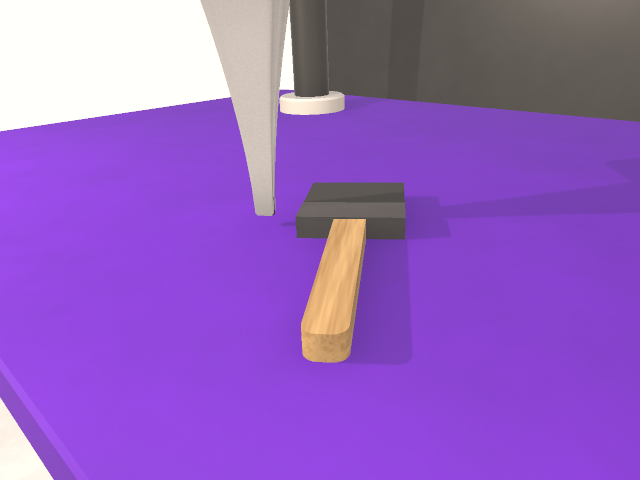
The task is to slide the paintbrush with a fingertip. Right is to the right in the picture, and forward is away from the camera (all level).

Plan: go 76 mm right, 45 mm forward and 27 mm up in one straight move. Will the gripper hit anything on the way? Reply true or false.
false
